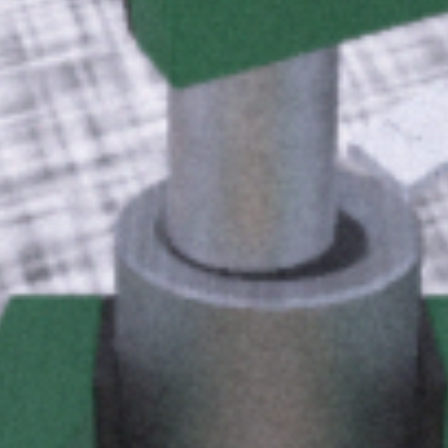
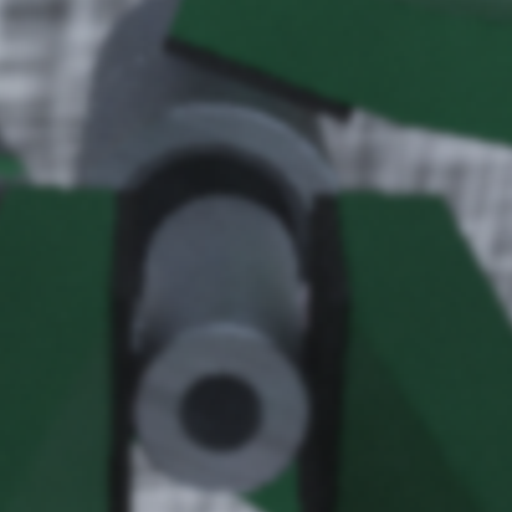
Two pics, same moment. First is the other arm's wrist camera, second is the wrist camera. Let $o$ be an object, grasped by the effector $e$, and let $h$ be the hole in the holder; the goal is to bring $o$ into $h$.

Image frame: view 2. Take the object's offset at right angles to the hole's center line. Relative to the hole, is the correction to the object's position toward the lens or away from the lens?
Toward the lens
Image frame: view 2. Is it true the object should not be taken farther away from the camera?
Yes
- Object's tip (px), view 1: (252, 232)
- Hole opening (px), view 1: (268, 225)
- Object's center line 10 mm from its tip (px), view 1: (252, 87)
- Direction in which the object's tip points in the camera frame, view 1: [0.01, 0.83, 0.56]
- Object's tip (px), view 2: (221, 268)
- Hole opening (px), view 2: (207, 246)
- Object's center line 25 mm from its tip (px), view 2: (220, 385)
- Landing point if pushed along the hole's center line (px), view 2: (221, 267)
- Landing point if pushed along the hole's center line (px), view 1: (251, 236)
